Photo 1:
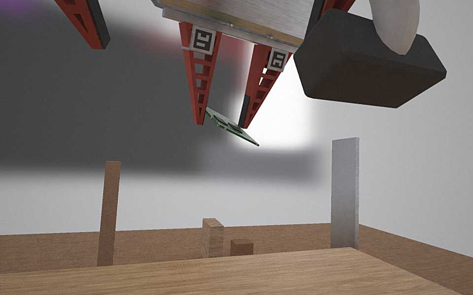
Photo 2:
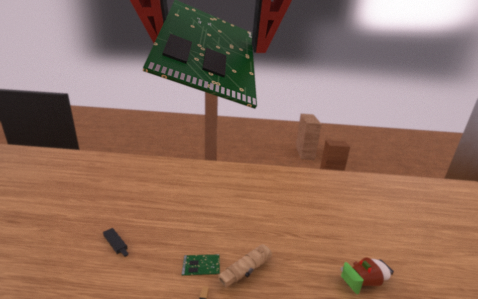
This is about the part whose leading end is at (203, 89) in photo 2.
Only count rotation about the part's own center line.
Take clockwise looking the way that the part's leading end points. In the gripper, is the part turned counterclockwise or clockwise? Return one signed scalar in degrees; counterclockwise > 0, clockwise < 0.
19.4
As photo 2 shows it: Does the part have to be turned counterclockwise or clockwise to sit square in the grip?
Counterclockwise
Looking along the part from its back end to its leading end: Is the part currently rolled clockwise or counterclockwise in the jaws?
Counterclockwise
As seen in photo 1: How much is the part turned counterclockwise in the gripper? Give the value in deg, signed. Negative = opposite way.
-19.4
